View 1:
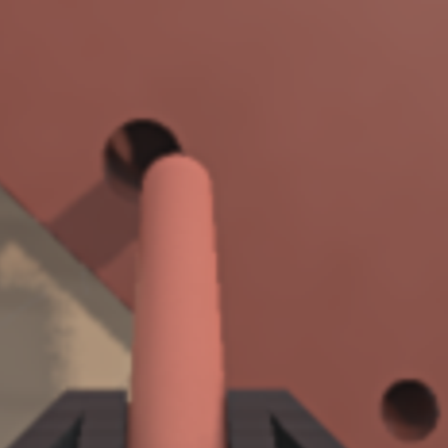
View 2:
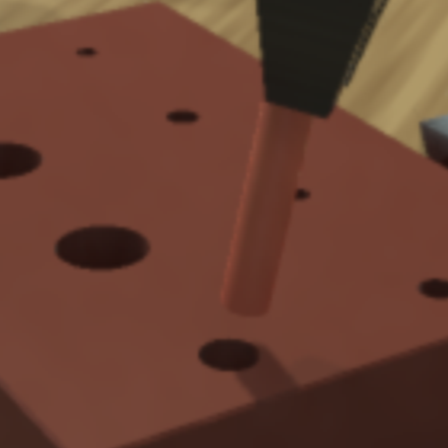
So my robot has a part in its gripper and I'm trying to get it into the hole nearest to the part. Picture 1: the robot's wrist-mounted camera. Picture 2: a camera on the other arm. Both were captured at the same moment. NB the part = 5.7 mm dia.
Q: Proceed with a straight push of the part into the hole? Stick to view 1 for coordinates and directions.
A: No. Tilt the part's tail end 9° toward the top of the picture, pivoting on its tip. Shift the part 3.0 mm left and 0.9 mm toward the top of the picture. Then slide it straight in.
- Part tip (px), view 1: (176, 189)
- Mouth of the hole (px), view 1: (142, 161)
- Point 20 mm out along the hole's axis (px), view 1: (131, 239)
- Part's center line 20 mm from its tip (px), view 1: (176, 332)
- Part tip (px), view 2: (245, 303)
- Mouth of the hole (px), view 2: (229, 354)
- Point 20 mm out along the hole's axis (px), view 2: (233, 197)
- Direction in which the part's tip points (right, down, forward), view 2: [-0.17, 0.86, 0.49]
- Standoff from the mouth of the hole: 5.3 mm
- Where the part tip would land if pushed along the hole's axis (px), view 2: (243, 342)
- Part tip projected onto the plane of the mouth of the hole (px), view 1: (177, 171)

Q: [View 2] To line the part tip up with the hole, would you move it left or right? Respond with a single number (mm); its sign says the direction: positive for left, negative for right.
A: 1.6

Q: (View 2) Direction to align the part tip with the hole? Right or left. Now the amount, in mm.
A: 1.6 mm left
